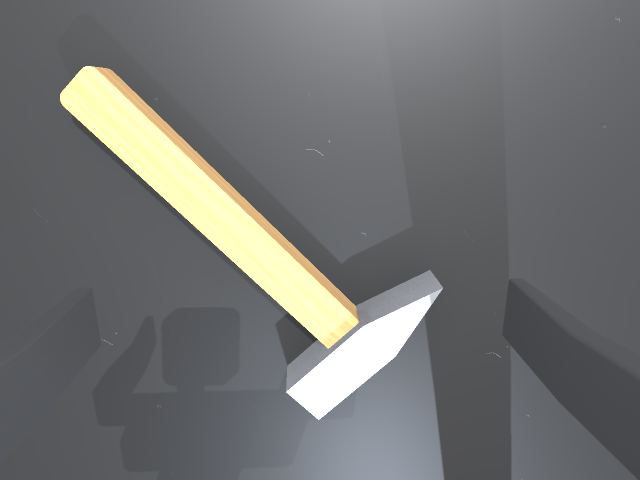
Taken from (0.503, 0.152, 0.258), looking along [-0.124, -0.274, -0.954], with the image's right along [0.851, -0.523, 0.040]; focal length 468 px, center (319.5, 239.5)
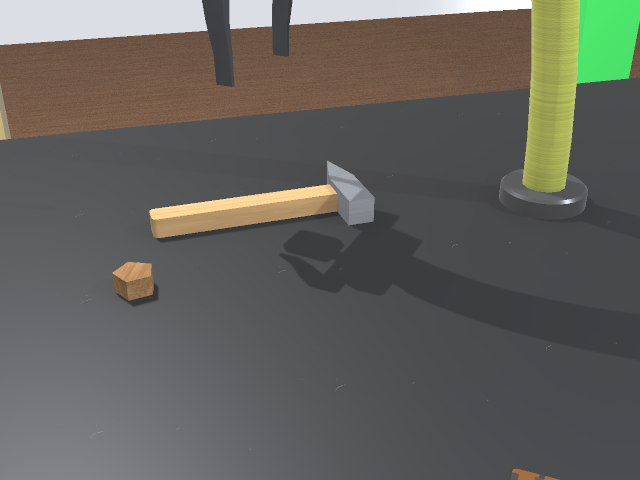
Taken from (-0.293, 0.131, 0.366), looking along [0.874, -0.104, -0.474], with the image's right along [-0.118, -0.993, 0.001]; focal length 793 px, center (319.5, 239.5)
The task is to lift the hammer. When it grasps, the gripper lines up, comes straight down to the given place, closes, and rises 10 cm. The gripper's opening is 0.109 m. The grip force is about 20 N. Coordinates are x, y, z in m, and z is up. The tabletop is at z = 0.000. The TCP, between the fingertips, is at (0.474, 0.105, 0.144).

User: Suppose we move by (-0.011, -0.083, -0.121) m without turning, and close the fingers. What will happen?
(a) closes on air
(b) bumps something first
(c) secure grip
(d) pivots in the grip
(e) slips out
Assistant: c
